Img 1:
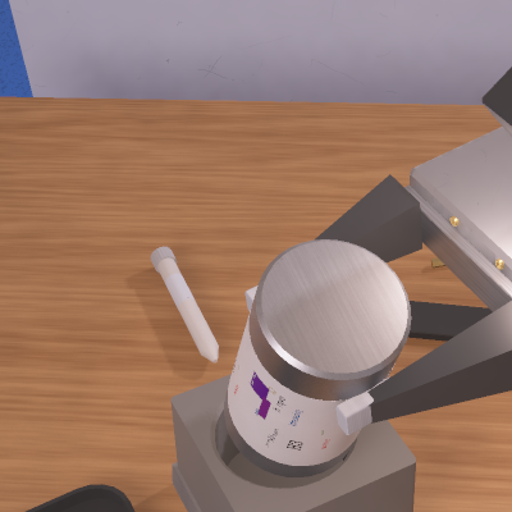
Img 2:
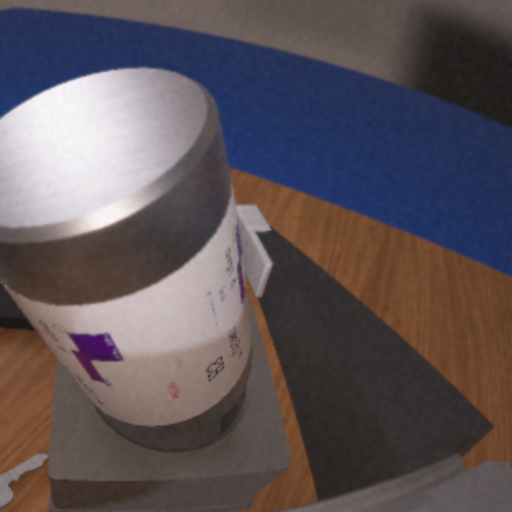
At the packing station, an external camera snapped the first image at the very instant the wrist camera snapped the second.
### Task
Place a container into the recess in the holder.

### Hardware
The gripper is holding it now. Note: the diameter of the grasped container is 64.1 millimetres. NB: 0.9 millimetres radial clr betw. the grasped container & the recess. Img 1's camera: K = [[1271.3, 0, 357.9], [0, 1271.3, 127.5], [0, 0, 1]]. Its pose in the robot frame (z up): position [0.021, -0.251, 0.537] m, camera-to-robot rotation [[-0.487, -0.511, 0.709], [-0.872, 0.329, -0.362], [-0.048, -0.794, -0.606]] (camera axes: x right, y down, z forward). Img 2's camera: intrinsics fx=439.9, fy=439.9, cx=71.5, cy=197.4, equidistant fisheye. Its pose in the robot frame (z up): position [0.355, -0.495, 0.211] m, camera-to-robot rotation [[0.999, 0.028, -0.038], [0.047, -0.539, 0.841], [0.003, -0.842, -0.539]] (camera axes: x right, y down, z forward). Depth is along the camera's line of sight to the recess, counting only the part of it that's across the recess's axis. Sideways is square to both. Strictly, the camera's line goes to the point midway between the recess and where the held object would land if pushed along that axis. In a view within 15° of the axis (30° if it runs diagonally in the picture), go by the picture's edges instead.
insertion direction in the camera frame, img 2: [0.00, 0.80, 0.60]
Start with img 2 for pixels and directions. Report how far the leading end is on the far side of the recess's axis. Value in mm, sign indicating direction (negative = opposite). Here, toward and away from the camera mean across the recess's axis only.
-3.5
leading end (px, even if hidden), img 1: [291, 413]
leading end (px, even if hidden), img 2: [168, 362]
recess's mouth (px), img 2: [171, 373]
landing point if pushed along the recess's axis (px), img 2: [163, 379]
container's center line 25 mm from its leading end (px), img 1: [301, 389]
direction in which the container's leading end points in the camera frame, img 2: [0.35, 0.74, 0.57]
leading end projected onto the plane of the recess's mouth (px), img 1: [292, 431]
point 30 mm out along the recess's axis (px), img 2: [185, 331]
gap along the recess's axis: 13.0 mm
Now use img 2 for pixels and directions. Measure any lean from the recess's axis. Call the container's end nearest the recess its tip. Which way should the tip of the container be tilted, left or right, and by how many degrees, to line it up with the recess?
Left, 19 degrees
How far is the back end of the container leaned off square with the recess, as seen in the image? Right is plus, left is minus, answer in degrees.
-19°
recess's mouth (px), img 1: [284, 428]
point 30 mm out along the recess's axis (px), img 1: [283, 384]
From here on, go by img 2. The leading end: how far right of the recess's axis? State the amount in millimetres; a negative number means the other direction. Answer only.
-2.4
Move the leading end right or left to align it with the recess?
right
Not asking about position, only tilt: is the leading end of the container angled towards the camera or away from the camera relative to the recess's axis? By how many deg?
9 degrees away
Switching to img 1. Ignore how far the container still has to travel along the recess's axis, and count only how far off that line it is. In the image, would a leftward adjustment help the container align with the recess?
Yes
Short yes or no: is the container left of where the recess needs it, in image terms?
No
